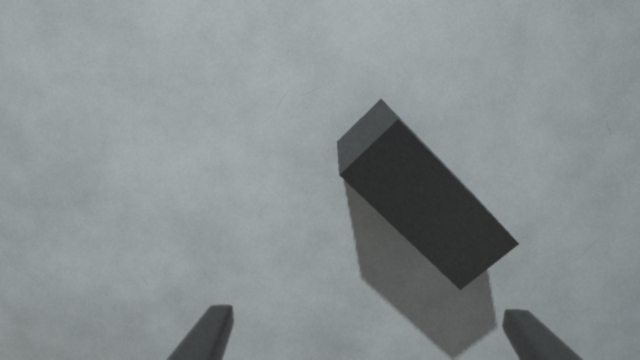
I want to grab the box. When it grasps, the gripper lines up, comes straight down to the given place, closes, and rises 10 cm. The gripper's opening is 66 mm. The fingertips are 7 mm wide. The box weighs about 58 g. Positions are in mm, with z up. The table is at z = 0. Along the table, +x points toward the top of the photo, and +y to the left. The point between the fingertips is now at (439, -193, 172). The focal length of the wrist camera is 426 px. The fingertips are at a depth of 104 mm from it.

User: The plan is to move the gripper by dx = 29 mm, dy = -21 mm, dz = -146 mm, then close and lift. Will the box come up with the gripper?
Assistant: No

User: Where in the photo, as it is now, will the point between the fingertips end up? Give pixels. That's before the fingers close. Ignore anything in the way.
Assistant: (384, 107)

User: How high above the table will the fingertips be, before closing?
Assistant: 26 mm
